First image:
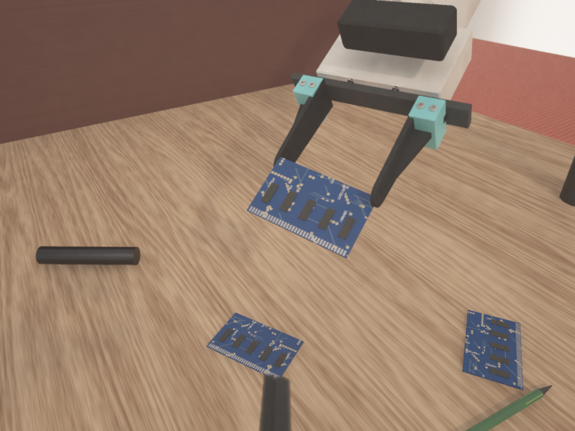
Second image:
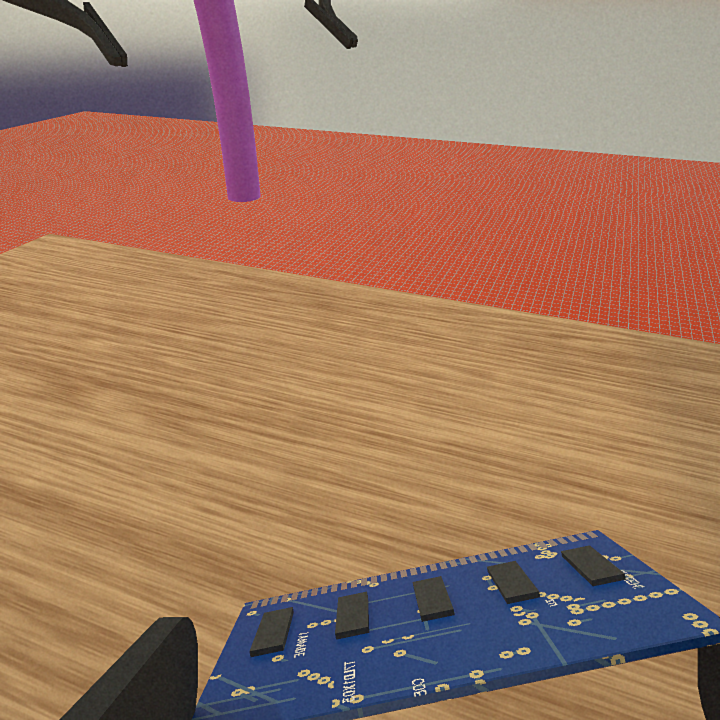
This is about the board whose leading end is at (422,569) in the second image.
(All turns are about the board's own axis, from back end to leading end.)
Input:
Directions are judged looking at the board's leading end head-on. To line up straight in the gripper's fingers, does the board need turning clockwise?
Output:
No

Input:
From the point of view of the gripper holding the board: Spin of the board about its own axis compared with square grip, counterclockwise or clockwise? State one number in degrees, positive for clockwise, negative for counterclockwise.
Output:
-11.7

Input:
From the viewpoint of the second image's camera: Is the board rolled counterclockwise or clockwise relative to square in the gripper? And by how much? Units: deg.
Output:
11.7° counterclockwise

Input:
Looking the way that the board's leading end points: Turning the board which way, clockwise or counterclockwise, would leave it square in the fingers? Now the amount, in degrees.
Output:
11.7° clockwise
